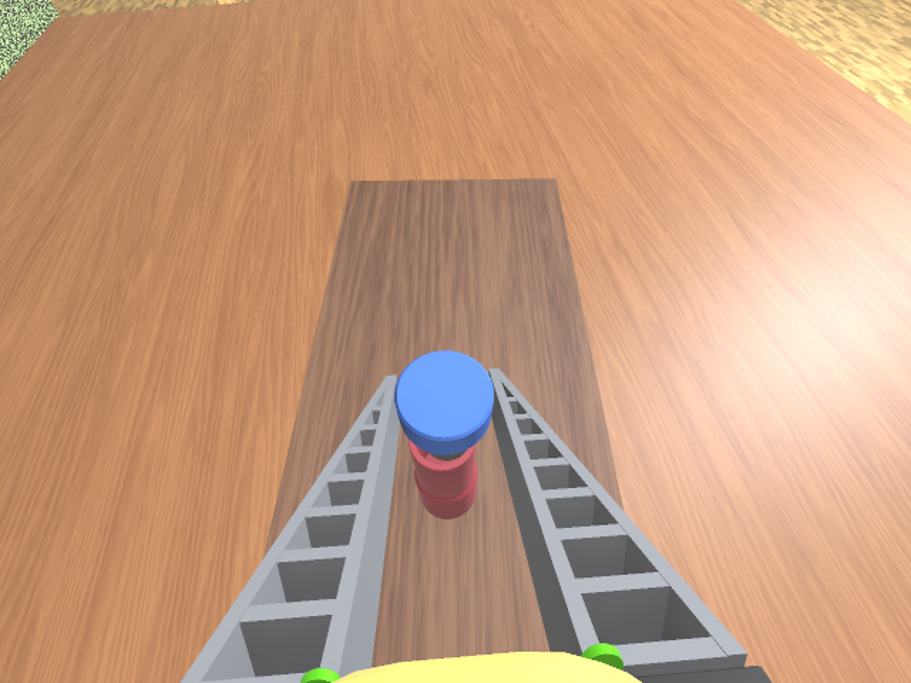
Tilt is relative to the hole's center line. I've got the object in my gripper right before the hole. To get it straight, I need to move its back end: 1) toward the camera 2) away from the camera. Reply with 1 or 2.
2

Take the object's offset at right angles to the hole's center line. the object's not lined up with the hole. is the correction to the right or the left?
to the left

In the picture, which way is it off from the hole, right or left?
right

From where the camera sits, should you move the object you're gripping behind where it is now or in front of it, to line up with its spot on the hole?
Behind

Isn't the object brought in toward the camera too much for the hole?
Yes
